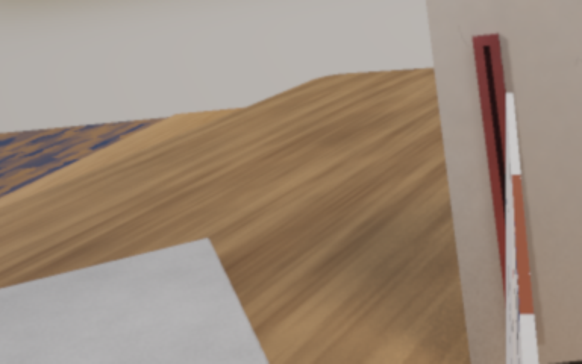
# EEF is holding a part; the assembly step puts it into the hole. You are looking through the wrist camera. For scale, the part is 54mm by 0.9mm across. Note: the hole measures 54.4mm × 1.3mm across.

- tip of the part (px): [509, 285]
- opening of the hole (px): [504, 189]
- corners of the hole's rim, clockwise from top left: [483, 51], [490, 50], [525, 327], [518, 328]
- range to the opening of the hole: 18.9 cm
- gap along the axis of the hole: 46.1 mm
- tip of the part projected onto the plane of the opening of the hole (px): [515, 188]
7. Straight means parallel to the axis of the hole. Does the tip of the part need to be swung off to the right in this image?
Yes.
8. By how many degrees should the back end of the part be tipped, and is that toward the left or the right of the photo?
2.0°, toward the left.
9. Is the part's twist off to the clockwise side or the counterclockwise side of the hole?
clockwise
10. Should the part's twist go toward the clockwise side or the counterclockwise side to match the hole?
counterclockwise
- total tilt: 2.1 degrees
